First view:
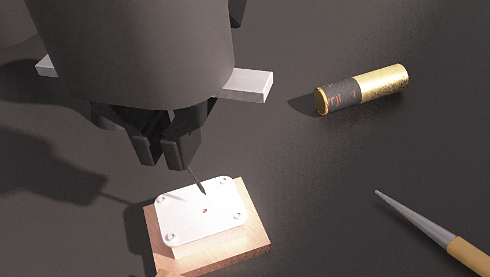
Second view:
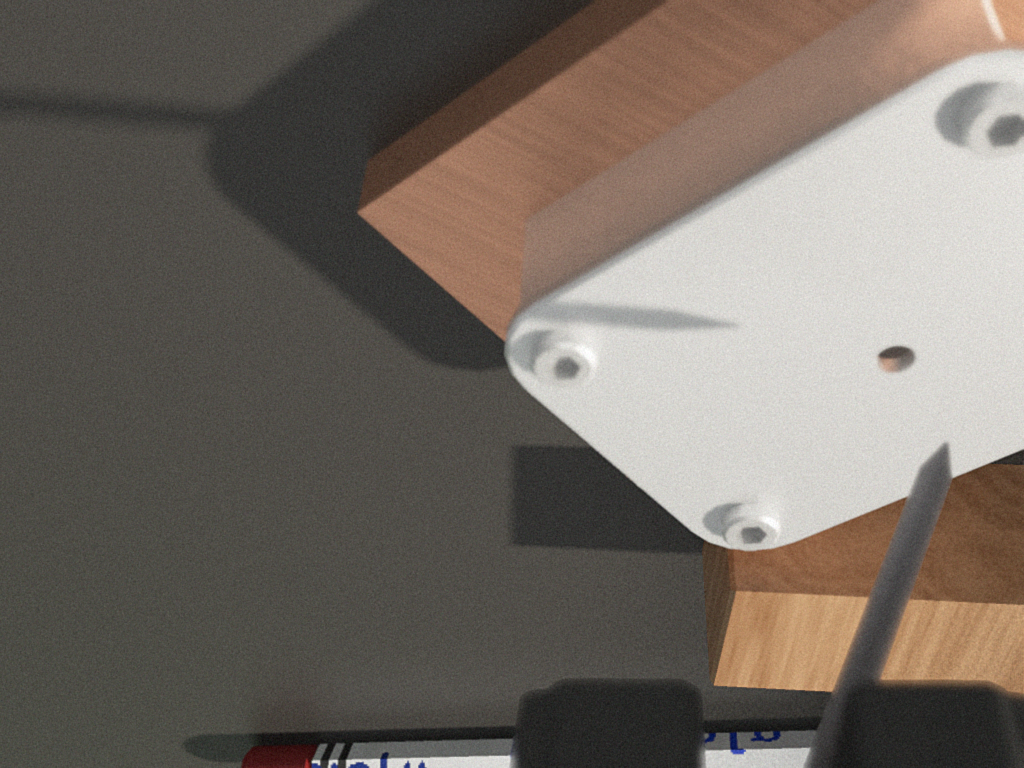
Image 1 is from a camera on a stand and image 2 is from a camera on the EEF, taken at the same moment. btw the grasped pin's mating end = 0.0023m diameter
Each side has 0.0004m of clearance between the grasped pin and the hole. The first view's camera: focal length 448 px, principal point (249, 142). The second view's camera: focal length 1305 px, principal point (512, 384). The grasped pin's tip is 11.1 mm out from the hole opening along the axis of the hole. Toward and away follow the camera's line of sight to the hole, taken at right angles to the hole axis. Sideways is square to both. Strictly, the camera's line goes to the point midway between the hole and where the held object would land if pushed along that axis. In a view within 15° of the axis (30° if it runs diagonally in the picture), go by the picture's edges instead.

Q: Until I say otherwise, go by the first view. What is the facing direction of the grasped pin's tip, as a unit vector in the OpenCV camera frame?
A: [0.43, 0.78, 0.46]

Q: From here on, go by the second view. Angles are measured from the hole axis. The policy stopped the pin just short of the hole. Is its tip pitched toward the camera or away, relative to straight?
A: Its tip is pitched away from the camera.

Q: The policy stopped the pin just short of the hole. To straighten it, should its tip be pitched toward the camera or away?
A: Its tip should be pitched toward the camera.

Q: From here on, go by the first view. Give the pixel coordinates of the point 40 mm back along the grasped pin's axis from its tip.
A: (168, 137)

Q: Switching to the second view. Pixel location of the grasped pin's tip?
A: (946, 443)

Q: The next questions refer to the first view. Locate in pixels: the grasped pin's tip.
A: (205, 195)

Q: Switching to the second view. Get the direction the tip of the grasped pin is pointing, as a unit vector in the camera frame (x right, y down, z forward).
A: [0.45, -0.60, 0.66]

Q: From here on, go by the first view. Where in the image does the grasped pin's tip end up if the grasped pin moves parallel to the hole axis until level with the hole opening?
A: (208, 207)

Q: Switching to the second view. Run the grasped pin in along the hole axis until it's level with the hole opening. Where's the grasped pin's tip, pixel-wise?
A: (921, 336)

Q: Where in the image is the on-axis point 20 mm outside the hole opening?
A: (938, 565)

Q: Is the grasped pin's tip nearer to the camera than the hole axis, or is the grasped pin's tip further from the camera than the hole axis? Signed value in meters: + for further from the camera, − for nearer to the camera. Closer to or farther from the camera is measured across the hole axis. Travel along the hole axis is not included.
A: -0.0020

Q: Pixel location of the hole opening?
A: (895, 359)

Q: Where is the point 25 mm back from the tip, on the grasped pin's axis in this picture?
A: (848, 706)

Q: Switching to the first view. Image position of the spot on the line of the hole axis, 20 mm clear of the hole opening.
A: (198, 187)

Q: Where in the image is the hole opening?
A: (204, 210)

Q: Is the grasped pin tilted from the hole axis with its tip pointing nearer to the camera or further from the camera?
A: Nearer

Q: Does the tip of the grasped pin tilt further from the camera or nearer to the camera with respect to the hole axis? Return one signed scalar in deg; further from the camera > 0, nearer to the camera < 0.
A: -18
